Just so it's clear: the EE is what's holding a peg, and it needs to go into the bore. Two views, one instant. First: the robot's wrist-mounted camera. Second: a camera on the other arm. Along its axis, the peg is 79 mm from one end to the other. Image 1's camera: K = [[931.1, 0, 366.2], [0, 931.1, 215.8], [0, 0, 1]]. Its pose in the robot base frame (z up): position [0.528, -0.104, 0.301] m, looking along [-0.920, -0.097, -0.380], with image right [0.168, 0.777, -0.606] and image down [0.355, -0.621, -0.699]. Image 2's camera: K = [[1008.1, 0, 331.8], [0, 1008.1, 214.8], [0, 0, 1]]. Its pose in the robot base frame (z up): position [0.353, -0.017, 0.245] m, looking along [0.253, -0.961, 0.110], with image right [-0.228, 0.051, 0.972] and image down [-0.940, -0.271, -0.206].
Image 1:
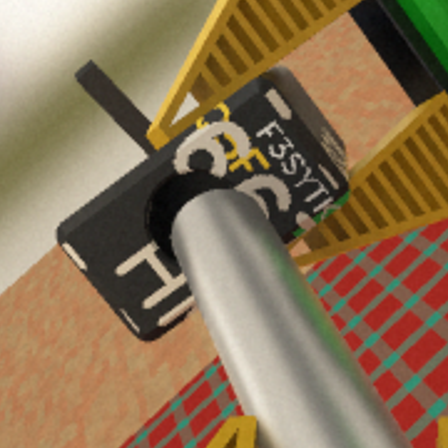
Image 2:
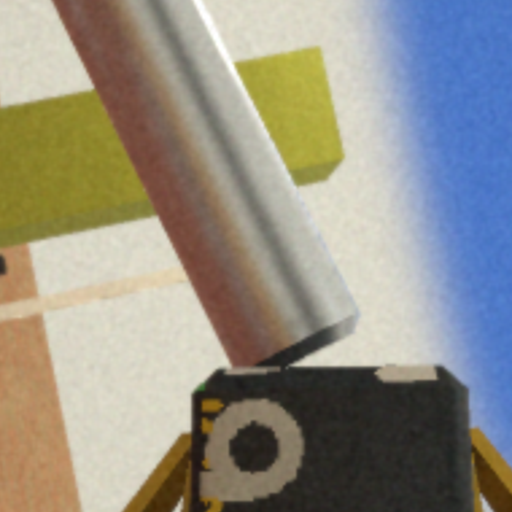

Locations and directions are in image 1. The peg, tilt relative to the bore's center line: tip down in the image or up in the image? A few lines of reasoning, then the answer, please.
Tip at (216, 226)
50 mm back along its center line: (307, 398)
If it were straight, that would be at (168, 307)
The difference has a component of 105.7 px down in the image
At about 7.15 px/mm, that's 105.7 / 7.15 = 14.8 mm
Its back end leans asin(14.8 / 50) = 17° that way, so its tip points up in the image
Answer: Up

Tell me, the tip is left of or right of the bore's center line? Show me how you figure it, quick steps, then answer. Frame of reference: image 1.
Tip at (216, 226), bore at (197, 220)
Gap along the axis ≈ 3.7 mm
Pushed straight in, it lands at (219, 222)
Its miss has a component of 22.0 px right
Scale that way ≈ 5.44 px/mm
Offset = 22.0 / 5.44 = 4.0 mm
Answer: Right
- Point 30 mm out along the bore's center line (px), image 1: (168, 260)
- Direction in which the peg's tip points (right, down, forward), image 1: [-0.38, -0.46, 0.80]
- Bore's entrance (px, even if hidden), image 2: (328, 390)
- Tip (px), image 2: (305, 358)
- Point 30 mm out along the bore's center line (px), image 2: (325, 165)
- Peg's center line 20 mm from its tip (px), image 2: (234, 216)
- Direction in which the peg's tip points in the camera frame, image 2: [0.46, 0.88, -0.14]
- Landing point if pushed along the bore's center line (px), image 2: (306, 388)
